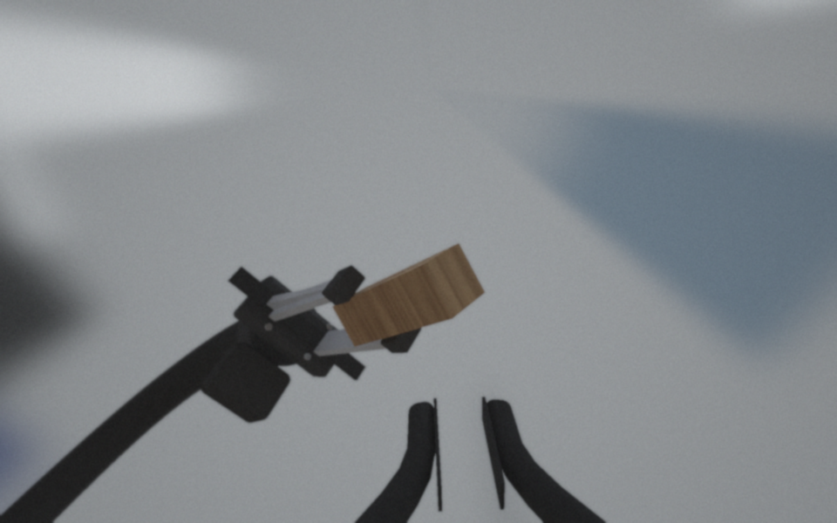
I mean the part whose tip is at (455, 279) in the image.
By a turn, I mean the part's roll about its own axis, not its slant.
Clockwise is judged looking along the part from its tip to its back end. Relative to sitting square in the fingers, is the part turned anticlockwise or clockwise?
Clockwise

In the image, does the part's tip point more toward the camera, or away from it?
Toward
